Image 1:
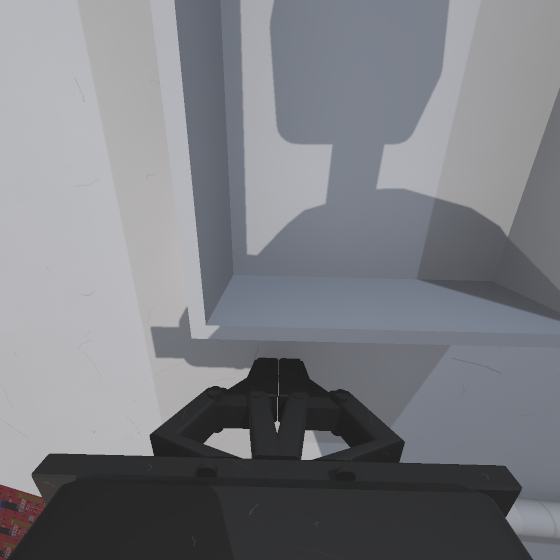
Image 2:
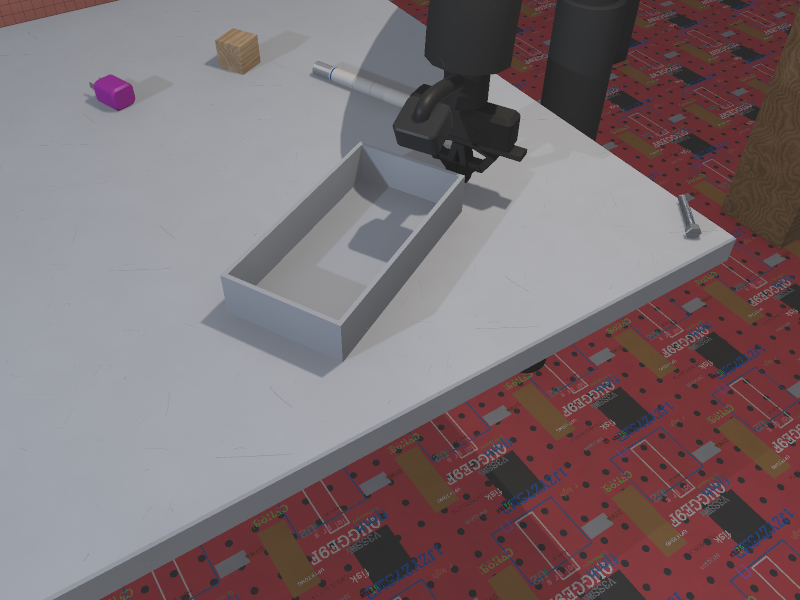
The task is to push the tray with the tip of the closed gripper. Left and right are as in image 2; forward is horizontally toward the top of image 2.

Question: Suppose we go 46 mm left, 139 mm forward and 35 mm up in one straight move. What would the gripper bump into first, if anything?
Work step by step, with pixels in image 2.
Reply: Path of the gripper's tip: (458, 177) to (410, 71)
Height above the table: 6 mm to 41 mm
Nothing is in the way.
Answer: Nothing
